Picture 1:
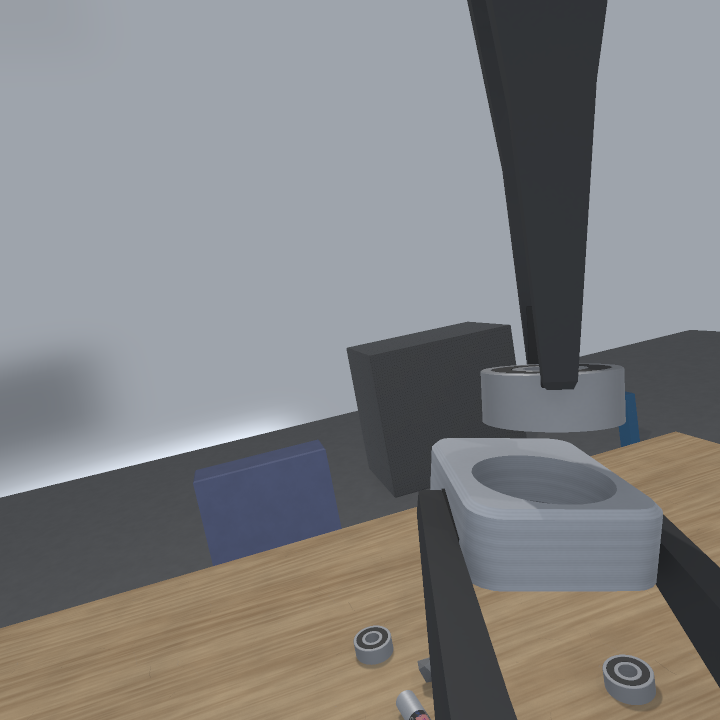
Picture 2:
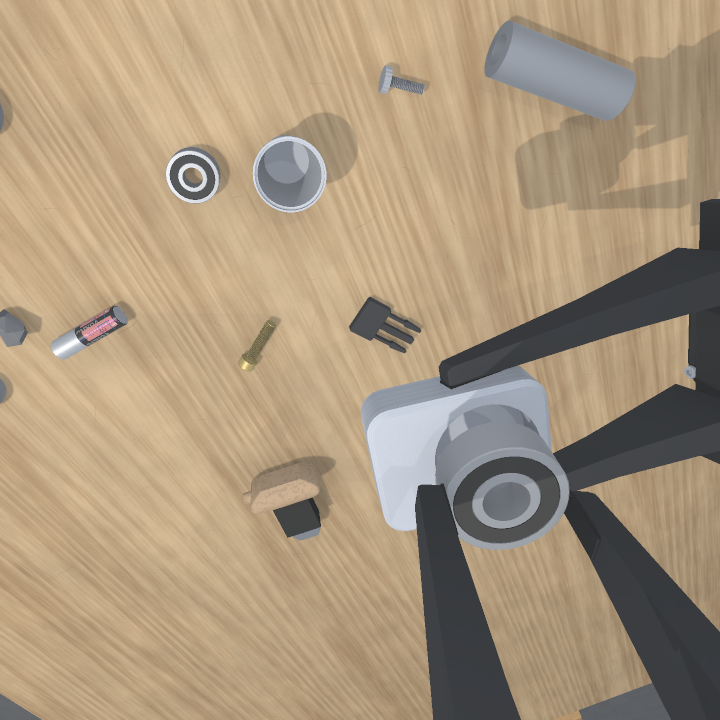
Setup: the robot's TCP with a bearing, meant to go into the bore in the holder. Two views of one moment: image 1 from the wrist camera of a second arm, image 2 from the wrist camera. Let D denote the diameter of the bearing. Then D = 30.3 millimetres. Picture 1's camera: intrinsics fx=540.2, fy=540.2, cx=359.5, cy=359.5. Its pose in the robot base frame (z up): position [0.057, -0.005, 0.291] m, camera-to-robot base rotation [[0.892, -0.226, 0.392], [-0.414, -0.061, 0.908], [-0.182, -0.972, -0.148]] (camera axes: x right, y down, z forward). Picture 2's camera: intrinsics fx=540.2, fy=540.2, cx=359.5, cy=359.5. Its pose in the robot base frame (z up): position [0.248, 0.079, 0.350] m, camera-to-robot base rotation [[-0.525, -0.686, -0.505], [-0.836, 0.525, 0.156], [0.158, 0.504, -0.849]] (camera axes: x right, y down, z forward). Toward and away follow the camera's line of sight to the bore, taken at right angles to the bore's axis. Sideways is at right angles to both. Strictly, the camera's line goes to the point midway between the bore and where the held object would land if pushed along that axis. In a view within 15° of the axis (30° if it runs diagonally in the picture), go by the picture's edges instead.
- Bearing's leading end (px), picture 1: (551, 419)
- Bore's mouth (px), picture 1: (541, 476)
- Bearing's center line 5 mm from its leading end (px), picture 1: (550, 397)
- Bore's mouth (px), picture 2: (488, 454)
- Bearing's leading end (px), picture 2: (493, 472)
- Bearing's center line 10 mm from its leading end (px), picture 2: (504, 497)
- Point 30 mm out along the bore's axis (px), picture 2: (533, 518)
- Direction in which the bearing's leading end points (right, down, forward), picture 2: [-0.04, -0.41, 0.91]
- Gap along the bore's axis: 12.5 mm
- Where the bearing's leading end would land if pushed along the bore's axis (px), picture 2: (478, 449)
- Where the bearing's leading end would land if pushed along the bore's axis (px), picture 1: (547, 472)
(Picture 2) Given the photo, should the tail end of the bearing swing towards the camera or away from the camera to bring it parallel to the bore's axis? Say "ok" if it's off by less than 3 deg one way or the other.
ok
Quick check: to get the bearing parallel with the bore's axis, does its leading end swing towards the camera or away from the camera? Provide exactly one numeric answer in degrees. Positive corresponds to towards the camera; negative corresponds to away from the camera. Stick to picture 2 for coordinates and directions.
-1
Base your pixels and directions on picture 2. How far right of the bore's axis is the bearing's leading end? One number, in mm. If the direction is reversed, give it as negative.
-1.5
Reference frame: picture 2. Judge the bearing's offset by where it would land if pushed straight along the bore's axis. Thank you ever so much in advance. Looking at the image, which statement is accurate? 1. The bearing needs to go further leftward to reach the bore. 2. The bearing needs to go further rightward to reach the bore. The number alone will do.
2
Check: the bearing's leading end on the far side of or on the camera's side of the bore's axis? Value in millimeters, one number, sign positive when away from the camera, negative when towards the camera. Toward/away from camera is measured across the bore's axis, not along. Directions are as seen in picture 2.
-3.3
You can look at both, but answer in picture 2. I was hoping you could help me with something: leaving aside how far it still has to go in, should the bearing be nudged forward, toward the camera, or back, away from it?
back
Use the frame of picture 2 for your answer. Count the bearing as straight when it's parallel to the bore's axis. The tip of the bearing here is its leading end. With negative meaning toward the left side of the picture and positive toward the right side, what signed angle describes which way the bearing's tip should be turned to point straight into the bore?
-7°
